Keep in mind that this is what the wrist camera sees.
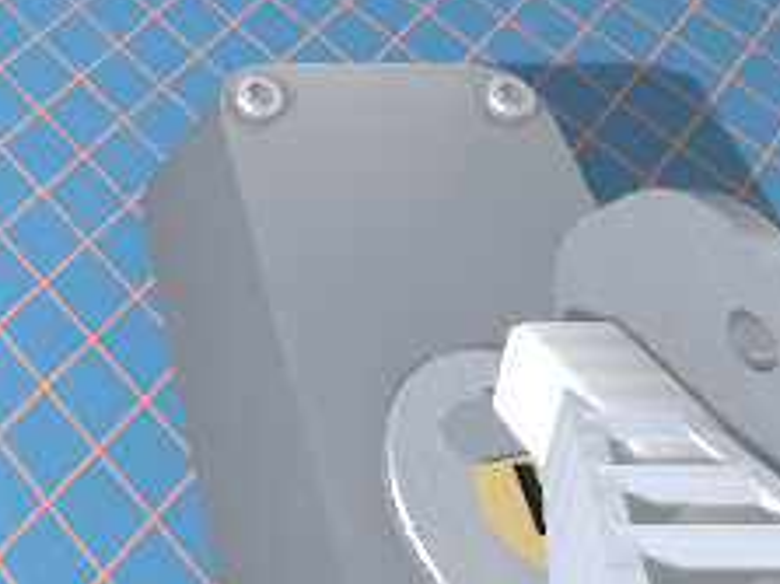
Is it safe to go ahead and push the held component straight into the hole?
Not yet. Move the held component 6.9 mm down in the image and 7.1 mm away from the camera. Then slide it straight in.
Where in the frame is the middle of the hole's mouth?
[535, 498]
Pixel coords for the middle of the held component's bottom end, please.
[451, 433]
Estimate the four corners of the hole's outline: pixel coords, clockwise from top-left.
[511, 463], [532, 463], [560, 535], [538, 535]
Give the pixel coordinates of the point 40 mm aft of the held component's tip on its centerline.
[726, 354]
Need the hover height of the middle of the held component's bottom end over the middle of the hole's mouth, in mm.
3.2 mm
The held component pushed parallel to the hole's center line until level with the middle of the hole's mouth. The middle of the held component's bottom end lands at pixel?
[436, 437]
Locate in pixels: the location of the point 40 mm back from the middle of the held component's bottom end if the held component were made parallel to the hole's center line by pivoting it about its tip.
[726, 354]
